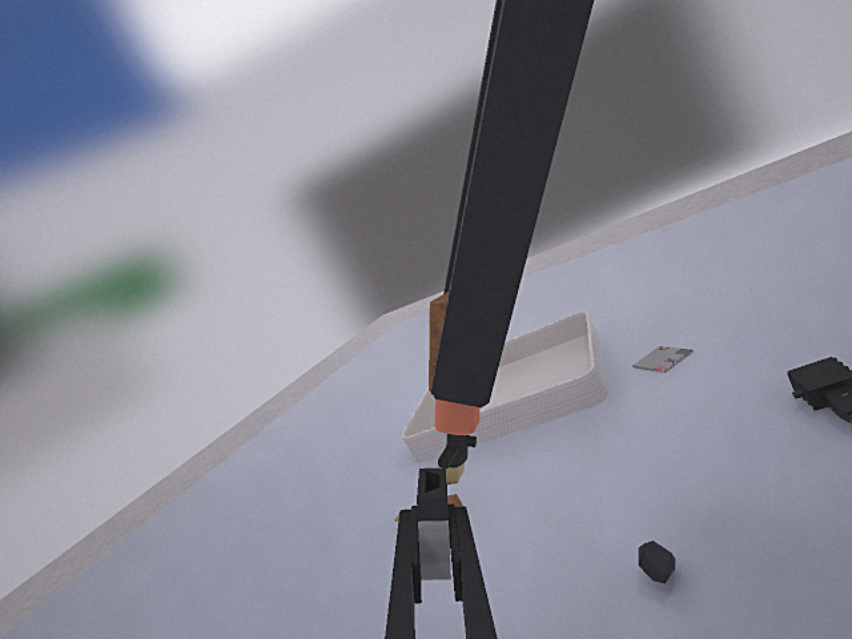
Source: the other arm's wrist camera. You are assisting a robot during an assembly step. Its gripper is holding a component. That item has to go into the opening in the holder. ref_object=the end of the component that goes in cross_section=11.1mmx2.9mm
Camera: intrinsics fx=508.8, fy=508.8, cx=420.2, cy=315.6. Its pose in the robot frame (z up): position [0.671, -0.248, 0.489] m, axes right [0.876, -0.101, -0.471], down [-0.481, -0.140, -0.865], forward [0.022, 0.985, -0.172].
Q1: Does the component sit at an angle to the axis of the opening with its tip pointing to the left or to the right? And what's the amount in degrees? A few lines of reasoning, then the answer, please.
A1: Tip at (456, 477)
20 mm back along its center line: (458, 409)
If it were straight, that would be at (453, 407)
The difference has a component of 4.4 px to the right
At about 3.71 px/mm, that's 4.4 / 3.71 = 1.2 mm
Its back end leans asin(1.2 / 20) = 3° that way, so its tip points to the left
Answer: left, 3°

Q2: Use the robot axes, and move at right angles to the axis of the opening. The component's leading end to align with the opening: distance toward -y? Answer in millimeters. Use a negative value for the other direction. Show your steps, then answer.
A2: Move to the right ≈ -6.7 mm, along [0.90, -0.13, -0.43]
Move away from the viewer ≈ 0.4 mm, along [0.11, 0.99, -0.05]
y: -6.7 × -0.13 + 0.4 × 0.99 = 1.3 mm
Answer: -1.3

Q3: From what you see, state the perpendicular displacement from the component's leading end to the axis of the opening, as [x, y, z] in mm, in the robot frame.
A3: [-5.9, 1.2, 2.8]

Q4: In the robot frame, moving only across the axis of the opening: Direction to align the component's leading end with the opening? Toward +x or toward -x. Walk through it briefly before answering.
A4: Move to the right ≈ -6.7 mm, along [0.90, -0.13, -0.43]
Move away from the viewer ≈ 0.4 mm, along [0.11, 0.99, -0.05]
x: -6.7 × 0.9 + 0.4 × 0.11 = -6.0 mm
Answer: -x

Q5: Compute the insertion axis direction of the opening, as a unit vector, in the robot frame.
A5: [-0.43, 0.00, -0.90]

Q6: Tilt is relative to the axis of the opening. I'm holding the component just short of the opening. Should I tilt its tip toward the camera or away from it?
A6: Toward the camera.

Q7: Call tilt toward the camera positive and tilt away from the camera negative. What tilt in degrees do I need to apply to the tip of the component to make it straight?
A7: +3°

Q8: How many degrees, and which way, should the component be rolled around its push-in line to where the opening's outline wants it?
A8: 16° counterclockwise.

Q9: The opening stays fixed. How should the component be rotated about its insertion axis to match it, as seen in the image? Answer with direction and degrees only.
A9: counterclockwise 16 degrees

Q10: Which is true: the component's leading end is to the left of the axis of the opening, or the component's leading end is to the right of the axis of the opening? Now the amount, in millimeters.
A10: right, 6.7 mm

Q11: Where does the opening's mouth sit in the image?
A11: (432, 481)

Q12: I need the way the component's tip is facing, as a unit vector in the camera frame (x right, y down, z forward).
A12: [-0.01, 0.98, 0.20]

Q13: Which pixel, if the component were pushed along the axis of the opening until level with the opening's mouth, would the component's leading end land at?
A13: (456, 481)
